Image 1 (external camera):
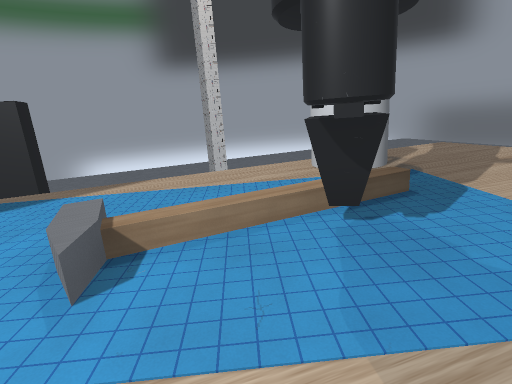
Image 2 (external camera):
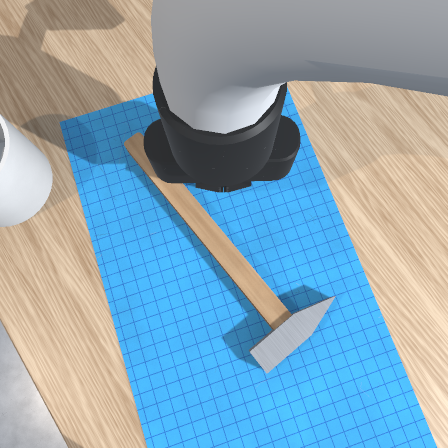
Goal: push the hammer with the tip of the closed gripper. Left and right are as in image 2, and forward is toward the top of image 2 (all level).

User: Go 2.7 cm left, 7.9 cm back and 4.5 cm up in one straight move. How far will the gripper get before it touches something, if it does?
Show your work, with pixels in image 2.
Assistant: Path of the gripper's tip: [223, 183] to [186, 264]
Height above the table: 1.3 cm to 5.8 cm
Nothing is in the way.
Answer: All the way
